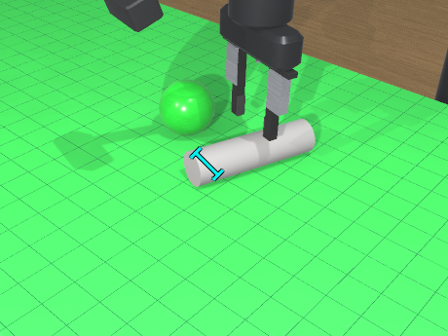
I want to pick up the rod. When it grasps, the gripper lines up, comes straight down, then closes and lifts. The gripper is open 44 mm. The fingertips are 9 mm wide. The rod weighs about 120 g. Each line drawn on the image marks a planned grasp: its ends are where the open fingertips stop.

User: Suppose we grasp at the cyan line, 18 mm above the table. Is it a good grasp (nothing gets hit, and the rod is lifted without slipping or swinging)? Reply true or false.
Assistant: true
